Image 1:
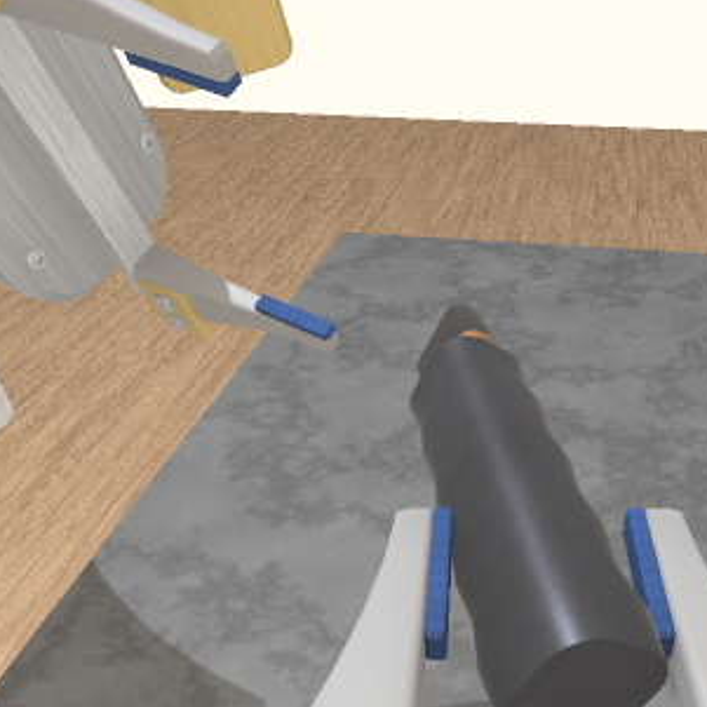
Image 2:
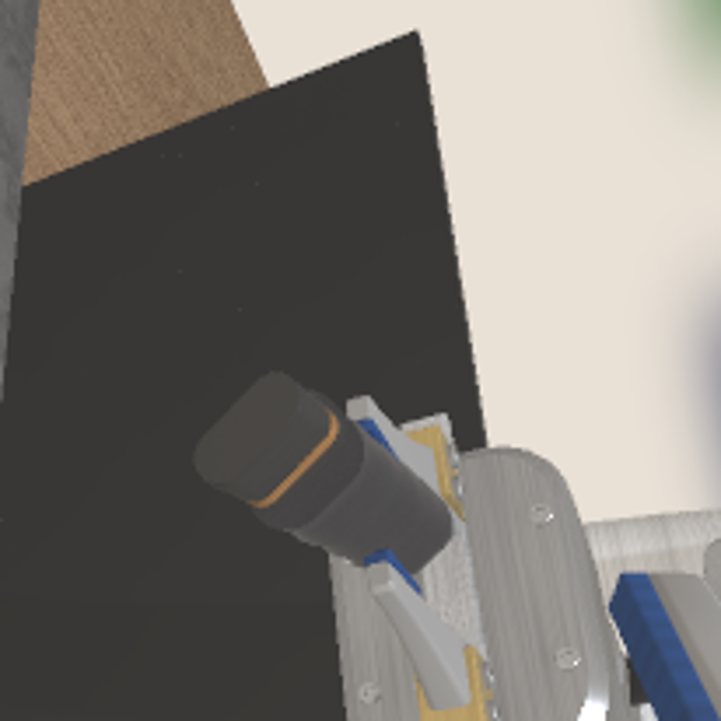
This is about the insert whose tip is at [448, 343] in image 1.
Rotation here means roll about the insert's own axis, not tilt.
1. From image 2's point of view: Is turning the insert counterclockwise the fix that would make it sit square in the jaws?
no
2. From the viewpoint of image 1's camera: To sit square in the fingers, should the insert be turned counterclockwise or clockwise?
counterclockwise
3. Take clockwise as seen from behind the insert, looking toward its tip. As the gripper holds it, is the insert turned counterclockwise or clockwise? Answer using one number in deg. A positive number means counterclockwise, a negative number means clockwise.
-32
